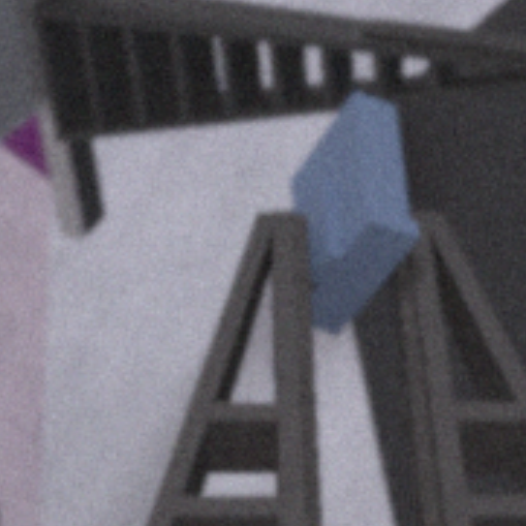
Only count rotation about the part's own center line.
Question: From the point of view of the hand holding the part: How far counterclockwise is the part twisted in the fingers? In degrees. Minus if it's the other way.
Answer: -27
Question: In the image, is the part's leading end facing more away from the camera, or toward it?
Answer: away
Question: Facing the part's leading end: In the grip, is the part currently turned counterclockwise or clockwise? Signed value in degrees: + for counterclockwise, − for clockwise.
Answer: 27
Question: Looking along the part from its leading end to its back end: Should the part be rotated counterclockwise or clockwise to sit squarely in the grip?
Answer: clockwise
